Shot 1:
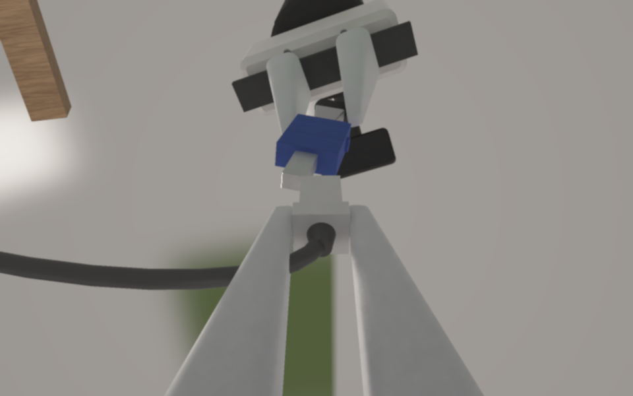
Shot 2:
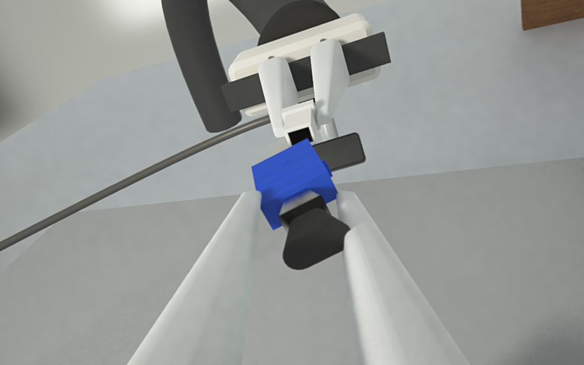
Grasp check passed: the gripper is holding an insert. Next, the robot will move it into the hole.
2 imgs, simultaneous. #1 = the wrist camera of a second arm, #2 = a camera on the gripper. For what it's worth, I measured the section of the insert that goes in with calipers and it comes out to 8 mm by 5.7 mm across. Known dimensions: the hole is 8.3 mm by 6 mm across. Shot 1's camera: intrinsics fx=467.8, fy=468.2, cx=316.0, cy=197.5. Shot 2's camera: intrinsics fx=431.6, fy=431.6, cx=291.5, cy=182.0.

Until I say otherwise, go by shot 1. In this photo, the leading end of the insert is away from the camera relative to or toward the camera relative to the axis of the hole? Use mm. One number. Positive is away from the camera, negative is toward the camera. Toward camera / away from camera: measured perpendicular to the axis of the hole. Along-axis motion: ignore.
1.7

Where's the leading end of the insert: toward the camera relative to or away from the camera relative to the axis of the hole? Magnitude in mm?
Away, 1.7 mm

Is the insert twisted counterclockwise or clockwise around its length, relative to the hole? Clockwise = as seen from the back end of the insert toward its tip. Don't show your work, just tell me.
Counterclockwise

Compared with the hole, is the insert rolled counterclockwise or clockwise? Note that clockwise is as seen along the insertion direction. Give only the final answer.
Counterclockwise

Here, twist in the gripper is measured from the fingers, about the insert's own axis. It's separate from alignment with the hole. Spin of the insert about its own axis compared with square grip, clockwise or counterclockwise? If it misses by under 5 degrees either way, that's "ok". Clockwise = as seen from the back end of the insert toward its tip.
Counterclockwise

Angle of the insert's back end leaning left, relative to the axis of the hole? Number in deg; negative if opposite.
-12

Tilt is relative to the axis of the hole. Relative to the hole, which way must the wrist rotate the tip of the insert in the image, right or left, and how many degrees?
Right, 12 degrees
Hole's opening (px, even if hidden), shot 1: (320, 188)
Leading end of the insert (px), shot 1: (293, 182)
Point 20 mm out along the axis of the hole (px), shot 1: (320, 161)
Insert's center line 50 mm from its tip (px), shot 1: (323, 128)
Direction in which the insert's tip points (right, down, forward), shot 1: [-0.21, 0.47, -0.86]
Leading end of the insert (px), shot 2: (278, 147)
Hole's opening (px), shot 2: (300, 137)
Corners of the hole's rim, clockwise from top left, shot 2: (288, 133), (308, 127), (312, 140), (293, 146)
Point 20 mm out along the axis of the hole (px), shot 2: (299, 157)
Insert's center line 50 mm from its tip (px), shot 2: (300, 202)
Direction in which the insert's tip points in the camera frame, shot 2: [-0.16, -0.40, 0.90]
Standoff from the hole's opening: 6.7 mm
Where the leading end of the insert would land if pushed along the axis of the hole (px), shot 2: (279, 140)
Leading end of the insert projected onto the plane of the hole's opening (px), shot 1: (292, 192)

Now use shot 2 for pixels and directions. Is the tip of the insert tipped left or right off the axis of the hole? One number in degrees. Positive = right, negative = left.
-11

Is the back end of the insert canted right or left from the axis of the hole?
Right
